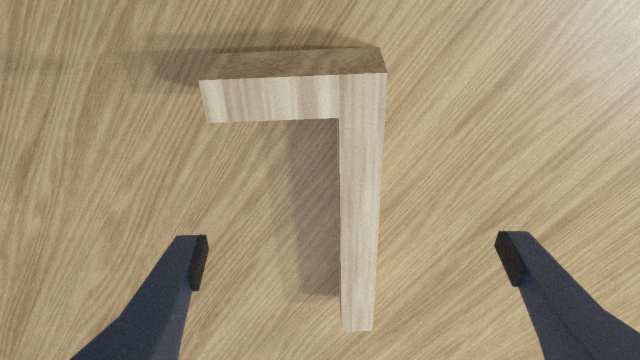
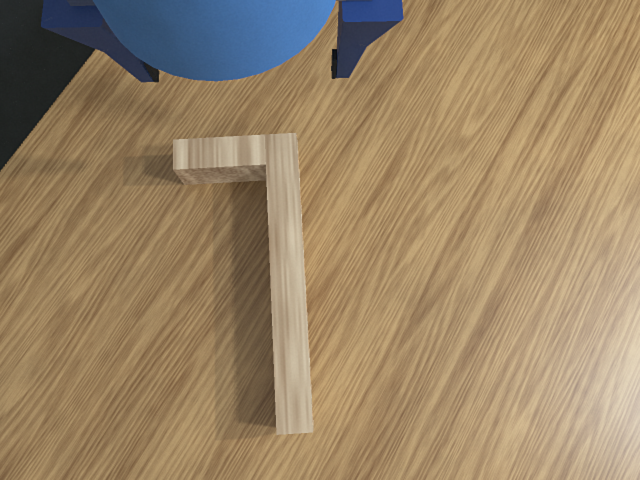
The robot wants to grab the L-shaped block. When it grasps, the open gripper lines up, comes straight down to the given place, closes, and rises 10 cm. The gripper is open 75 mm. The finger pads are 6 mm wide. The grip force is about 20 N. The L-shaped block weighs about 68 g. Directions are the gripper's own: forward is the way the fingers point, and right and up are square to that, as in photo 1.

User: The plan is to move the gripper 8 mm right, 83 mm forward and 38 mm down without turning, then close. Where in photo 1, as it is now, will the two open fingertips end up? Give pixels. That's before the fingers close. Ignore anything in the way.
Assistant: (269, 169) and (433, 168)

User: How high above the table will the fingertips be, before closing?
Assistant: 23 mm

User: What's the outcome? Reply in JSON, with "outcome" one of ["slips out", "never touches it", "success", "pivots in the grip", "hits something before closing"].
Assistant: {"outcome": "success"}

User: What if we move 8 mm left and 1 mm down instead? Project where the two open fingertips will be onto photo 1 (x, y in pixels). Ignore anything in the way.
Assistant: (178, 243) and (465, 239)

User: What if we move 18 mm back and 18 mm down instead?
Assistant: (206, 340) and (501, 335)
